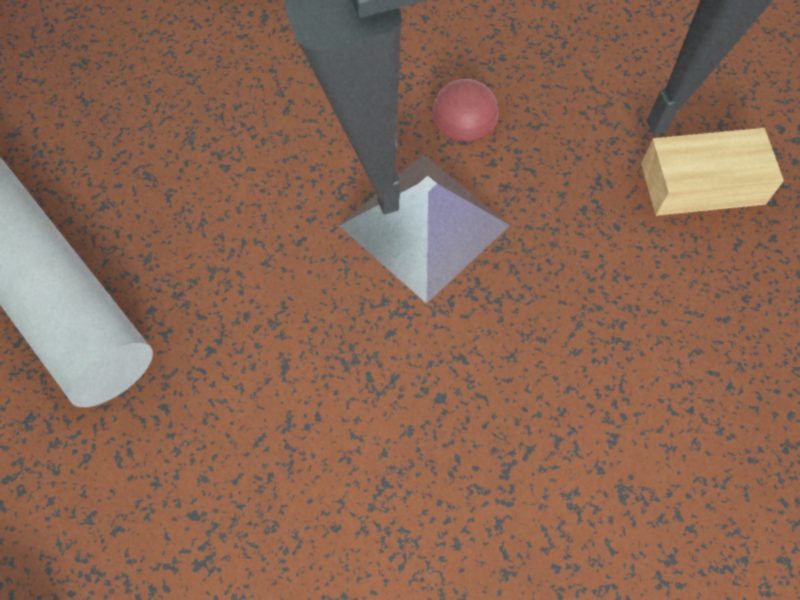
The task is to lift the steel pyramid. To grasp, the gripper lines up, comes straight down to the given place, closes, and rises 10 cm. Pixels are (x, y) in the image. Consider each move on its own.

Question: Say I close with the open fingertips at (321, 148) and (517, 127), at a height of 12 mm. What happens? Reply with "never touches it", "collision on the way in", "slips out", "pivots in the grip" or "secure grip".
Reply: never touches it

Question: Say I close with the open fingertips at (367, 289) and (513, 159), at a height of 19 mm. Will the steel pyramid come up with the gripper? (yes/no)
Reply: no

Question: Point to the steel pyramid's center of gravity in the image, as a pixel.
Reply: (425, 214)
